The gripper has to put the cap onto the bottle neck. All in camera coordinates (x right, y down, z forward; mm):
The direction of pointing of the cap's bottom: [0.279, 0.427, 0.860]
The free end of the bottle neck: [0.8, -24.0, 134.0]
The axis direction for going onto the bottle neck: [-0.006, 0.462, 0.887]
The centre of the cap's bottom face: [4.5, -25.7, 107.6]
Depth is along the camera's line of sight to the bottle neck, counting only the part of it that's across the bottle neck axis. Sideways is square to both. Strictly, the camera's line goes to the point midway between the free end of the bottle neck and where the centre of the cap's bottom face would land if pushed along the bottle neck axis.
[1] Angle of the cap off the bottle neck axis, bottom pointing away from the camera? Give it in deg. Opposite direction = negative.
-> 2
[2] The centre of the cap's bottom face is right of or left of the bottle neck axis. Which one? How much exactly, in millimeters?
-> Right, 4.1 mm
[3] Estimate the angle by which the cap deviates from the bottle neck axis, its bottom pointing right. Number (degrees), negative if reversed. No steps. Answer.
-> 16
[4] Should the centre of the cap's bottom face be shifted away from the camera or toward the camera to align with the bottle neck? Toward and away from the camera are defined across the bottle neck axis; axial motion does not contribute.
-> Away
